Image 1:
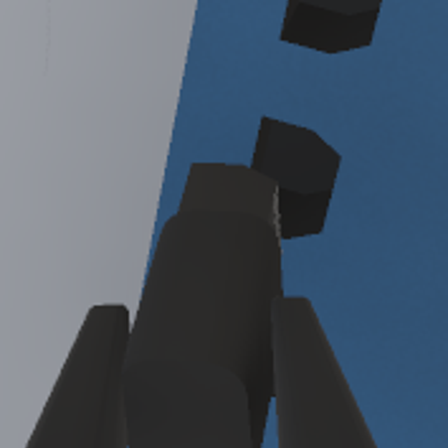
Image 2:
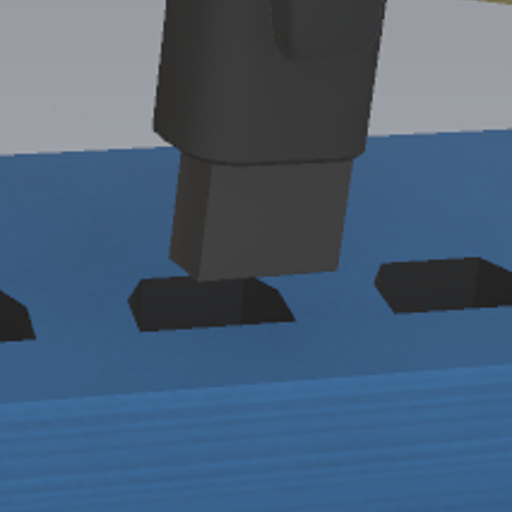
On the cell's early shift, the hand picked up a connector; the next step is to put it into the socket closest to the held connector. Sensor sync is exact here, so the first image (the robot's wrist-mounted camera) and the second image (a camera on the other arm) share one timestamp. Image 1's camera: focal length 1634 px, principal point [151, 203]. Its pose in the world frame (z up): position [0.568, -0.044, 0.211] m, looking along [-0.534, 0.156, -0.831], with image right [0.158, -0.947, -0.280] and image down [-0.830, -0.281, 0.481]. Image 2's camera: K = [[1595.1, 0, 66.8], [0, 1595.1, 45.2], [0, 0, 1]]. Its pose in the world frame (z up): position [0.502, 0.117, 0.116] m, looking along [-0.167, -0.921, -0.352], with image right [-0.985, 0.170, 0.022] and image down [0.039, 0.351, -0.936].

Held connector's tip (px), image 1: [238, 215]
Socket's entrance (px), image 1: [290, 183]
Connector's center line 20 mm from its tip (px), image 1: [214, 318]
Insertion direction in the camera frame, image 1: [0.28, -0.48, 0.83]
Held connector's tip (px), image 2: [242, 258]
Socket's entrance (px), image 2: [205, 300]
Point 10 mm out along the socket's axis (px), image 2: [210, 216]
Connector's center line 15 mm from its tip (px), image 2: [260, 117]
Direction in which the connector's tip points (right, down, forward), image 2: [-0.09, 0.97, 0.23]
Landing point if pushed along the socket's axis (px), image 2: [238, 321]
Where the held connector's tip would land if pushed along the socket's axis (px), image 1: [251, 188]
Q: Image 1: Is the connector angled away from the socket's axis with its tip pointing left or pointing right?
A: Left
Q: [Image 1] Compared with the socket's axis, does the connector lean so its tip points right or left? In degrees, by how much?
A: 7° left
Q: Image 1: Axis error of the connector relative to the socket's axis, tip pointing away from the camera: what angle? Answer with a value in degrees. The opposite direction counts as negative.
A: -4
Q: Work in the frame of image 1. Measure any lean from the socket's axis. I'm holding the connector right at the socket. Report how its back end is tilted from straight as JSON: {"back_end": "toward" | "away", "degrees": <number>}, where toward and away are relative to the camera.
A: {"back_end": "away", "degrees": 4}
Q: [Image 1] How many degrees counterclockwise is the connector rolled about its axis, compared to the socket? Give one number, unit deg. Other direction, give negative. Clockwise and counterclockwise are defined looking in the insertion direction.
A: 14
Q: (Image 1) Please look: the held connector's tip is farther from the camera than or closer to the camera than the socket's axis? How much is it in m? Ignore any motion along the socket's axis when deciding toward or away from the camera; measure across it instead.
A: 0.0031 m farther
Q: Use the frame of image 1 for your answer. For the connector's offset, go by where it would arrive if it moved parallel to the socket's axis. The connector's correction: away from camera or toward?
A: Toward the camera.
